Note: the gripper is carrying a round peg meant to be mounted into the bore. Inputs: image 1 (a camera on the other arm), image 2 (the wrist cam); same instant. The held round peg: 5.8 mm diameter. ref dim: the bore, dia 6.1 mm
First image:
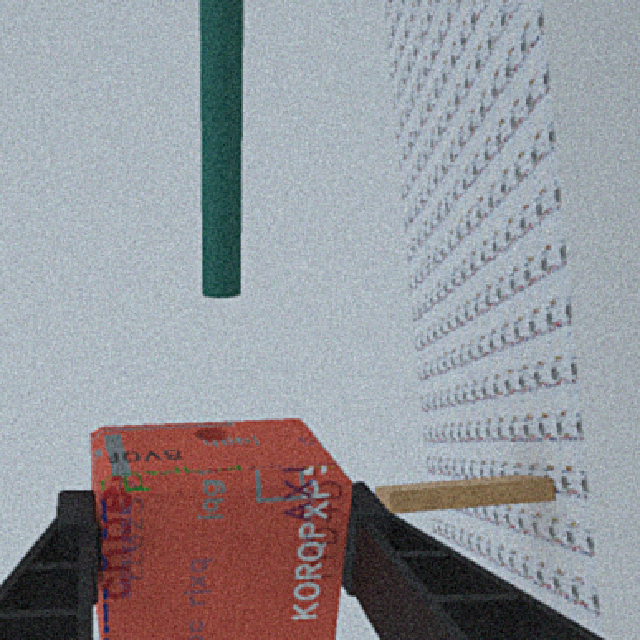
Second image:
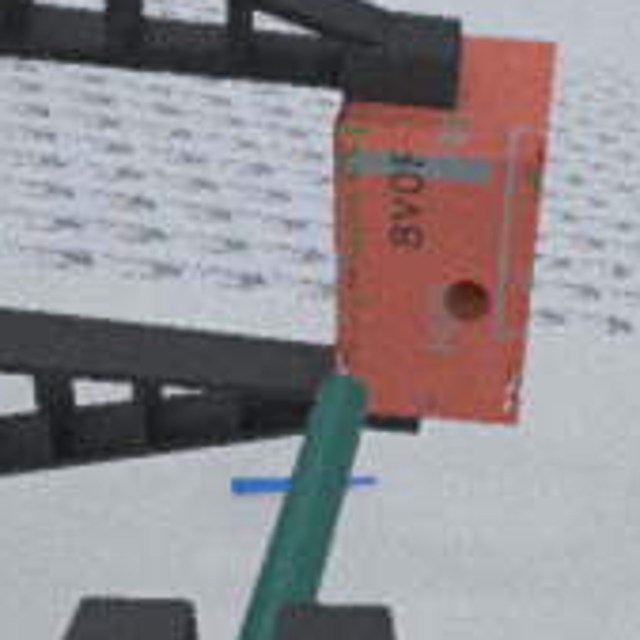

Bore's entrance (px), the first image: (212, 434)
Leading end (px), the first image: (221, 293)
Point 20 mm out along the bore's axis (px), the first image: (216, 322)
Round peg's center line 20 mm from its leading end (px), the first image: (221, 152)
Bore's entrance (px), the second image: (467, 301)
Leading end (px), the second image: (344, 397)
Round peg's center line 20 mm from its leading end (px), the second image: (314, 497)
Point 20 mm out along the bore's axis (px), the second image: (452, 384)
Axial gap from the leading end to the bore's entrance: 27.4 mm
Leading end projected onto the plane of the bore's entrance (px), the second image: (378, 281)
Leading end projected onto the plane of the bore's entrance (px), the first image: (215, 461)
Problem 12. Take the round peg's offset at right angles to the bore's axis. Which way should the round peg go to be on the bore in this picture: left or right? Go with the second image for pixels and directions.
right
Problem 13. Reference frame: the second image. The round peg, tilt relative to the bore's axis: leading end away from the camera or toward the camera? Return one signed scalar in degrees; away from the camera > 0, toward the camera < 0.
+2
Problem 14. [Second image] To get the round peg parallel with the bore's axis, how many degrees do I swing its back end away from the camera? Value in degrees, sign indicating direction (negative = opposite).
+2
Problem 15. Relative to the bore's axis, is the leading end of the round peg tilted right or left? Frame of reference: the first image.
Right
